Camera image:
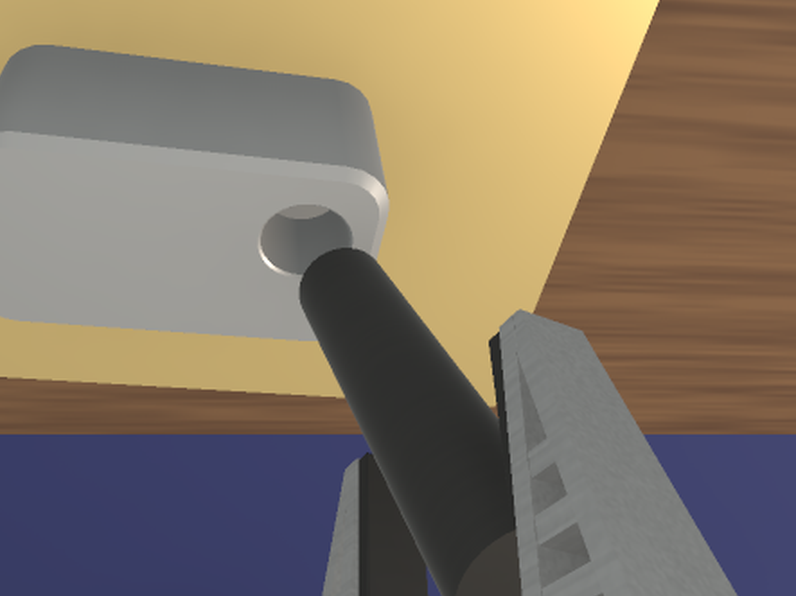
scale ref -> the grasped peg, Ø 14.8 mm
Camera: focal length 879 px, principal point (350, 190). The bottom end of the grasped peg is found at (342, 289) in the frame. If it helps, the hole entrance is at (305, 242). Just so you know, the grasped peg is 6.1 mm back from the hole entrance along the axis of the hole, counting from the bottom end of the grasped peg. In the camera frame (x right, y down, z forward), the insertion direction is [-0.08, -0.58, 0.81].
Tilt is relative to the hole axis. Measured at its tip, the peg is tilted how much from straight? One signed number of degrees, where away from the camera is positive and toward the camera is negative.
+17.8°
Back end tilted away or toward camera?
toward
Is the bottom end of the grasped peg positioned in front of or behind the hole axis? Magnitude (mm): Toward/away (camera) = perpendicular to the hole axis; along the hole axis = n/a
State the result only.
5.8 mm behind
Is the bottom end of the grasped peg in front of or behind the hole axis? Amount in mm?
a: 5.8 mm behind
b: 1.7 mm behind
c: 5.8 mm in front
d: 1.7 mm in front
a
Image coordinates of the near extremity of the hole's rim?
(301, 206)
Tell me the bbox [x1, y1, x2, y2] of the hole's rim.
[260, 206, 350, 276]
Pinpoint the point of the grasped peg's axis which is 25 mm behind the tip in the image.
(385, 358)
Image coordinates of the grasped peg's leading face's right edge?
(384, 282)
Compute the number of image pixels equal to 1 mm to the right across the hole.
6.0
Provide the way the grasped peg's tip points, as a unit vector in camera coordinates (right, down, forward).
[-0.25, -0.28, 0.93]
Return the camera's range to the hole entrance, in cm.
14.8 cm
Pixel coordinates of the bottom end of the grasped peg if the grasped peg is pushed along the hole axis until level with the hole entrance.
(339, 265)
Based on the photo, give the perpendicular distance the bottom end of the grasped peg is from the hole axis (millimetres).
8.0
